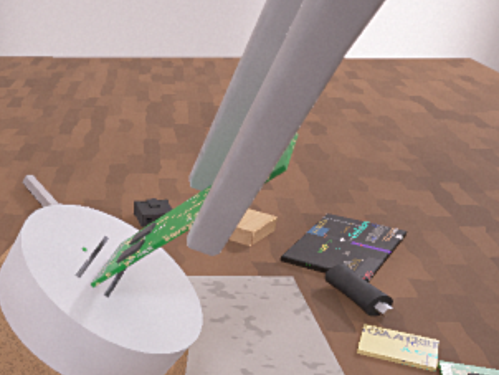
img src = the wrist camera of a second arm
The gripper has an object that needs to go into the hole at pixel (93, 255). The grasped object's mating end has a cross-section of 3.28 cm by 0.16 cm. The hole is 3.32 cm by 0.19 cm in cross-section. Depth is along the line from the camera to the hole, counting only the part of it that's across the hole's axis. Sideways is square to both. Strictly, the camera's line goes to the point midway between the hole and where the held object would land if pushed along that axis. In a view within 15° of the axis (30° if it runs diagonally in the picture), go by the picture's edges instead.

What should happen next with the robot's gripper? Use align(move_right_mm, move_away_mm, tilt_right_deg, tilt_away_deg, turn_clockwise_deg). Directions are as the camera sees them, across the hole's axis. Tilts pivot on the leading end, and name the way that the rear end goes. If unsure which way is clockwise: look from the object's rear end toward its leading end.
align(-5.7, 6.7, -21, 1, -1)
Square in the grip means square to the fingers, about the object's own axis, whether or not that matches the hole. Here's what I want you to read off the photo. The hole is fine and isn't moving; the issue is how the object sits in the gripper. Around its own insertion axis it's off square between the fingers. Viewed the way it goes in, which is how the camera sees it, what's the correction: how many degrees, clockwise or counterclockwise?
12.7 degrees counterclockwise
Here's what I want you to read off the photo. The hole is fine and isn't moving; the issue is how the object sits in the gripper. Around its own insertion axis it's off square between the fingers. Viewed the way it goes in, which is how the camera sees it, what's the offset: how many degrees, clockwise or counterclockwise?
12.7 degrees clockwise
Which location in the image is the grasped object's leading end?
[107, 264]
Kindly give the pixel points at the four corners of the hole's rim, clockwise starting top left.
[105, 235], [109, 238], [79, 278], [74, 275]
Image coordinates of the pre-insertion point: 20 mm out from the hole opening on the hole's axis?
[122, 211]
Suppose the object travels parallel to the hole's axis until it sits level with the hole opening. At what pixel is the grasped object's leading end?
[101, 273]
